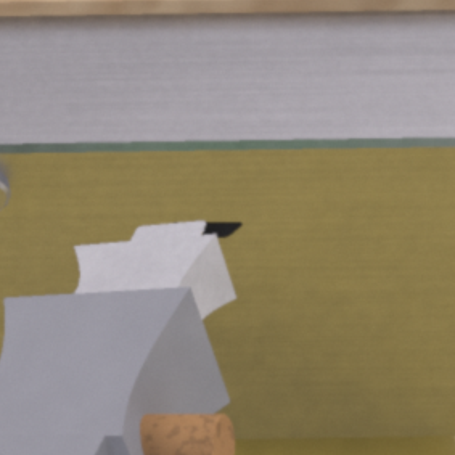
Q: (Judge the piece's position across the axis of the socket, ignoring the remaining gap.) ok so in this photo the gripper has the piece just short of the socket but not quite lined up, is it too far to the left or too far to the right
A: too far to the left
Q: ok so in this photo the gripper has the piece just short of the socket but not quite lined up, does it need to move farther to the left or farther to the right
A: farther to the right
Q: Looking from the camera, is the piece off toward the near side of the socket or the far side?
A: Near side
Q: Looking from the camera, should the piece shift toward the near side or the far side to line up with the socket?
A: Far side
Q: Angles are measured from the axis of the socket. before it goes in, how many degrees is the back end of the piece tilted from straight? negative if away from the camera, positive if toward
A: +15.7°
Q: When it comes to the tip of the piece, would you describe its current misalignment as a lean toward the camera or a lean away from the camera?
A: Away
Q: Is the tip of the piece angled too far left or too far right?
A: Too far right
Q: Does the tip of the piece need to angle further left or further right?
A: Further left
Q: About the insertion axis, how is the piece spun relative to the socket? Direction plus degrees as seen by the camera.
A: CCW 26.3°
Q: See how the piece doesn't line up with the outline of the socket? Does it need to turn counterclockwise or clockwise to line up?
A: clockwise
